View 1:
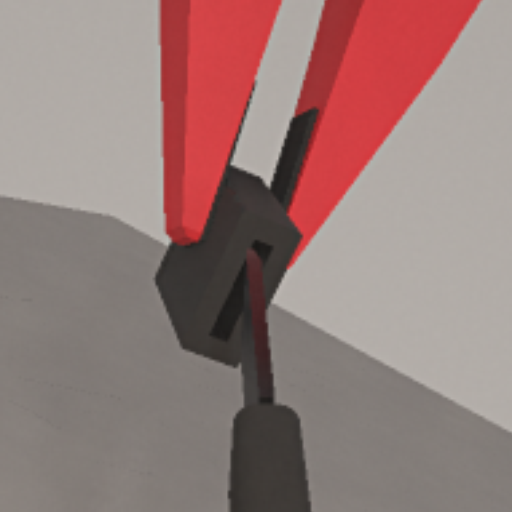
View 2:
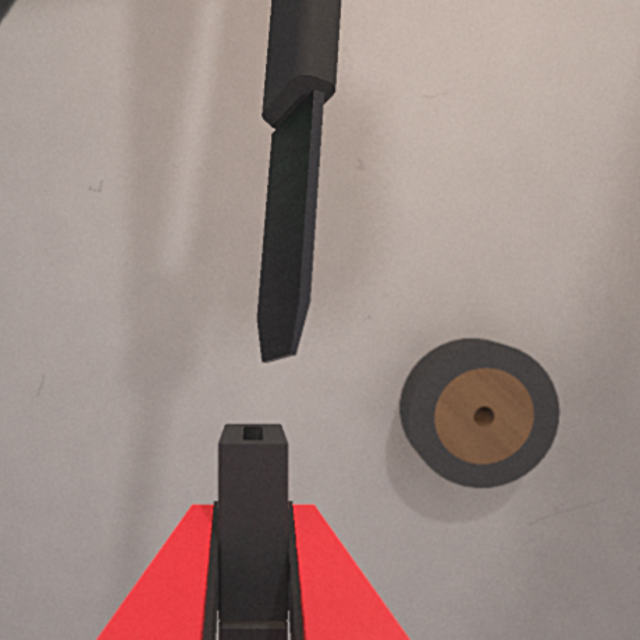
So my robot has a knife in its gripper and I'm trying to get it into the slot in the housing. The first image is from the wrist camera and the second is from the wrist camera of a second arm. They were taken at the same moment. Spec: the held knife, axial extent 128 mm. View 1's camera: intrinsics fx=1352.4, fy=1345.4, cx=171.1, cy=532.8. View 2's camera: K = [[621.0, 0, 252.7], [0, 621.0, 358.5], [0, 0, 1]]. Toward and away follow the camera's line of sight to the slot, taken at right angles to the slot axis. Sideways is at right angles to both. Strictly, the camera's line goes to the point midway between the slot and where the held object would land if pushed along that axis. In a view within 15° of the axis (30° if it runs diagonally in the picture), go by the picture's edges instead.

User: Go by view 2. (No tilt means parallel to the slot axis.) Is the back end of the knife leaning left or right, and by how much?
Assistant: Right, 4.4°
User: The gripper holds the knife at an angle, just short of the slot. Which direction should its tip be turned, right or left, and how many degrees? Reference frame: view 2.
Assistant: Right, 4.4 degrees
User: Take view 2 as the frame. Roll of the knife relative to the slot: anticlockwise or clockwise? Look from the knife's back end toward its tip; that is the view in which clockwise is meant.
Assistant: Anticlockwise
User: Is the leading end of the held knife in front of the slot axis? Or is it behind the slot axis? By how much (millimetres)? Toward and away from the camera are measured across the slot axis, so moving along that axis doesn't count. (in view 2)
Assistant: 5.0 mm in front
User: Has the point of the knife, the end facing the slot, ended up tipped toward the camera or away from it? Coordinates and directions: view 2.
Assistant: Toward the camera
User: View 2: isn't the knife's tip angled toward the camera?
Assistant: yes
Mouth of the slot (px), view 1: [240, 291]
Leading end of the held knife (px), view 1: [248, 282]
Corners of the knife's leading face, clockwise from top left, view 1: [246, 249], [253, 250], [249, 314], [242, 313]
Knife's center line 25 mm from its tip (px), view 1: [255, 372]
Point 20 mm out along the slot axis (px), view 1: [267, 340]
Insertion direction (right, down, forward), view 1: [-0.15, -0.51, 0.85]
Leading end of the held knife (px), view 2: [278, 359]
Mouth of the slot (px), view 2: [253, 432]
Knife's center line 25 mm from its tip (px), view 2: [289, 212]
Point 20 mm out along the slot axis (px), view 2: [253, 314]
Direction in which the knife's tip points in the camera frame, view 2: [-0.08, 0.98, -0.17]
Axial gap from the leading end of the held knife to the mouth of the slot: 12.6 mm
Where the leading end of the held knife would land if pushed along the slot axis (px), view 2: [278, 437]
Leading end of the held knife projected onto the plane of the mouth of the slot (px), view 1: [232, 254]
